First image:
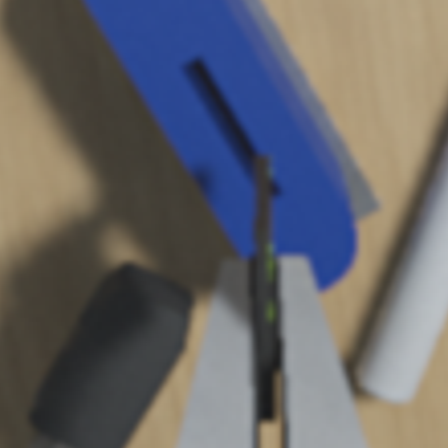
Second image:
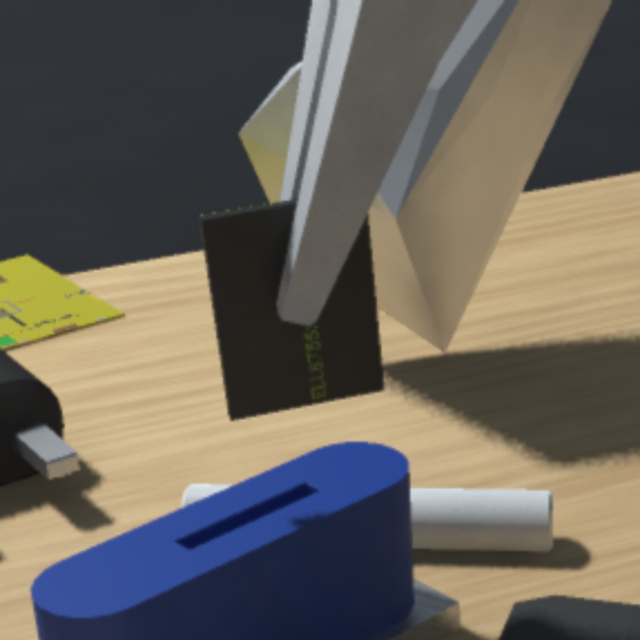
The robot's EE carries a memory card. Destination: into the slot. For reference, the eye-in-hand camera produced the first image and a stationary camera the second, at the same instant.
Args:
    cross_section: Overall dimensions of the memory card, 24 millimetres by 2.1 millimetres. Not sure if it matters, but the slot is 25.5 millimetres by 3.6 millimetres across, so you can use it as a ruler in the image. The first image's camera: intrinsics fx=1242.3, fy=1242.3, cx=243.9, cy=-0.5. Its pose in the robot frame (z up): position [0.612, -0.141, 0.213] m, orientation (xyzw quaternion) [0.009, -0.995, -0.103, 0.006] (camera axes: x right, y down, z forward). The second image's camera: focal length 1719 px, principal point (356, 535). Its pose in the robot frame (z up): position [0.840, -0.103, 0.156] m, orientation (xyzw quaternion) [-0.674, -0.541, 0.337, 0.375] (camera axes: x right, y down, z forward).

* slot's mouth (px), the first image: (231, 131)
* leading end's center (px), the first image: (265, 235)
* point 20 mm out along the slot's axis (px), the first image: (231, 176)
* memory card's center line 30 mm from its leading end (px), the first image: (265, 321)
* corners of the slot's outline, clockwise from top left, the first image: (179, 68), (199, 56), (282, 194), (262, 205)
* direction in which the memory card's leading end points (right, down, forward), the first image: [0.02, -0.16, 0.99]
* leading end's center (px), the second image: (306, 403)
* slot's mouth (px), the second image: (249, 514)
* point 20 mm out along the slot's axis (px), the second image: (238, 395)
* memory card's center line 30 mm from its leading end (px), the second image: (284, 216)
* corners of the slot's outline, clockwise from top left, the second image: (175, 540), (306, 482), (320, 489), (189, 549)
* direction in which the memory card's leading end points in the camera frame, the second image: [0.09, 0.85, 0.52]
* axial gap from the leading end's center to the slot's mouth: 14.9 mm
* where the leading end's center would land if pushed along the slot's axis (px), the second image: (313, 490)
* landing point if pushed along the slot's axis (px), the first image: (263, 198)
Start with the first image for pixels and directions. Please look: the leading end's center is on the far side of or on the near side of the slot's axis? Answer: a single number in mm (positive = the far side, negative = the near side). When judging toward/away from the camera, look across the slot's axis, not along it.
10.9
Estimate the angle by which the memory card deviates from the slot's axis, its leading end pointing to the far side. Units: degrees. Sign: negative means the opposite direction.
3
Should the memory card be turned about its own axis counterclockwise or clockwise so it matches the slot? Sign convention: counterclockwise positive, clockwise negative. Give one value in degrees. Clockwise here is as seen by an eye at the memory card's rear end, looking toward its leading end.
28
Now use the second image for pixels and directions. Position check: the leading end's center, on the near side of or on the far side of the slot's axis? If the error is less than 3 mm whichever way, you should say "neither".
far side
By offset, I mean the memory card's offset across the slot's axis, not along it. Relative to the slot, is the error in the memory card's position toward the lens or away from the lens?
Away from the lens
